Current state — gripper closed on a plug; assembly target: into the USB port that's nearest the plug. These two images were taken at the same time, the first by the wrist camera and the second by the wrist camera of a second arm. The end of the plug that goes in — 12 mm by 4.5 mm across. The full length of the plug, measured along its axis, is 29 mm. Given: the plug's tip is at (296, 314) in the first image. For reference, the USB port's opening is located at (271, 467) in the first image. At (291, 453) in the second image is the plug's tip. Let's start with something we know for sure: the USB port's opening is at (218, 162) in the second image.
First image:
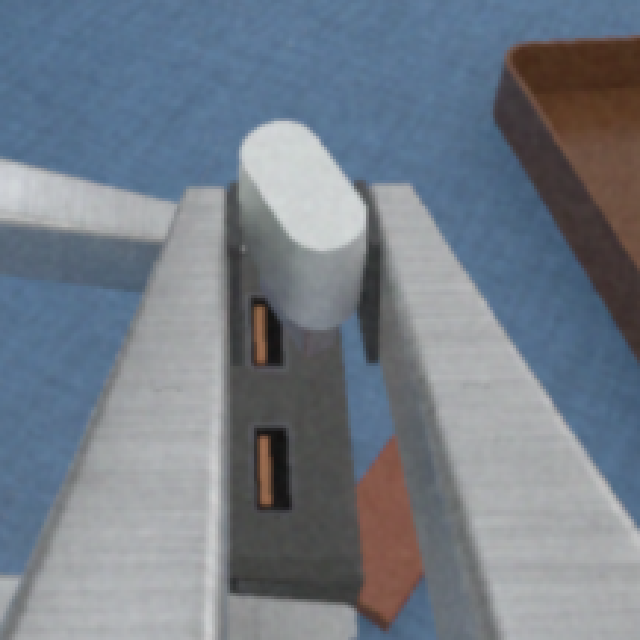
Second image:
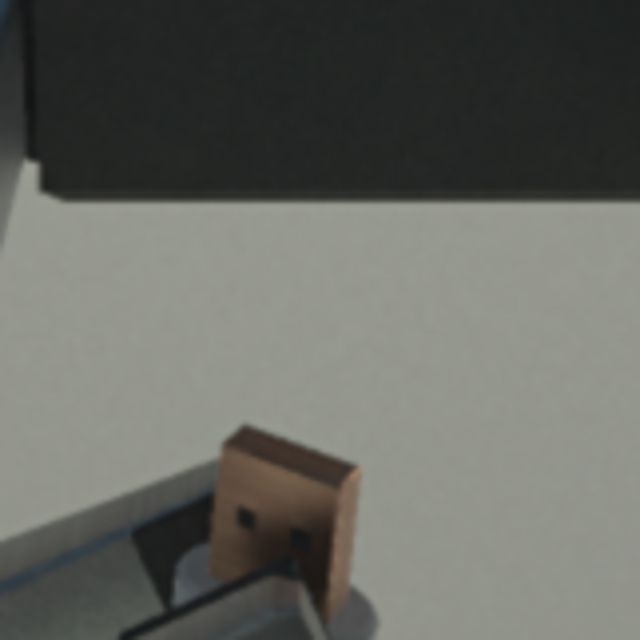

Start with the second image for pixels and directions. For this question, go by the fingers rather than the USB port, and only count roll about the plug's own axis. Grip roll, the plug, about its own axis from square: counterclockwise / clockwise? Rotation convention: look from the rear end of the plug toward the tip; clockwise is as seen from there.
counterclockwise
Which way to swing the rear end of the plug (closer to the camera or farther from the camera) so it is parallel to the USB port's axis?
farther
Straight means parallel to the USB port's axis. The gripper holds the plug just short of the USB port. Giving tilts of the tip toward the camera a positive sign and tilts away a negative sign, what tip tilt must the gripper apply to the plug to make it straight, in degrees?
+6°
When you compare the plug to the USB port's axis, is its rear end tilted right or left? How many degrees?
left, 6°
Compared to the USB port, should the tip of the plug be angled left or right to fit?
Left.
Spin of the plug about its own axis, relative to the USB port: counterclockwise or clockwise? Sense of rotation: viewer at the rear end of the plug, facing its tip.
counterclockwise
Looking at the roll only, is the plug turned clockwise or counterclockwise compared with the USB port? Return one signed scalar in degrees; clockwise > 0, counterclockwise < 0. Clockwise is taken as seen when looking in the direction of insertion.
-28
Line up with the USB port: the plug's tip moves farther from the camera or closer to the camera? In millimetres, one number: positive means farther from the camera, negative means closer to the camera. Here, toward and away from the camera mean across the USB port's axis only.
-0.3
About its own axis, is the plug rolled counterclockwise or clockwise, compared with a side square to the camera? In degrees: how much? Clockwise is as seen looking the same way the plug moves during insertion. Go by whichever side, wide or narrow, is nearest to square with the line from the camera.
counterclockwise, 23°
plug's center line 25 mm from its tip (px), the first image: (301, 205)
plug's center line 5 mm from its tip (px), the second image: (285, 509)
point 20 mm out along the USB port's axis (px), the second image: (219, 379)
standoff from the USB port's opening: 27.2 mm
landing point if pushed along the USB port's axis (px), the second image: (291, 160)
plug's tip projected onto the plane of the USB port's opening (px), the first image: (272, 425)
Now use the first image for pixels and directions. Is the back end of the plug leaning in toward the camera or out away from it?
toward
